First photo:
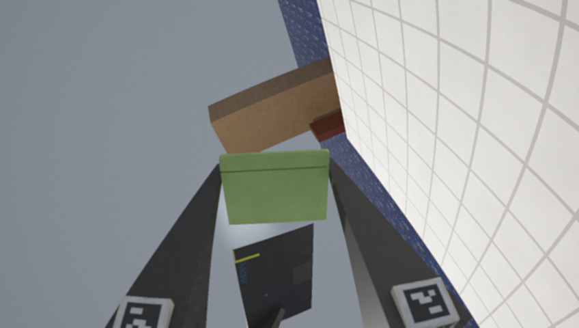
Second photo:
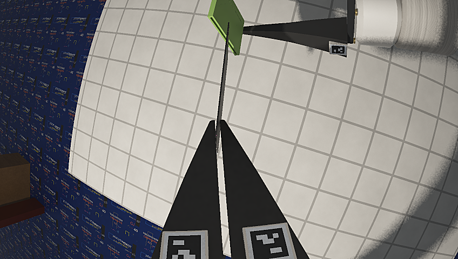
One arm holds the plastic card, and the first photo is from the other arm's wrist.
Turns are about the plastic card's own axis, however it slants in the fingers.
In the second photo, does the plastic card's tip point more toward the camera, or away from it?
away
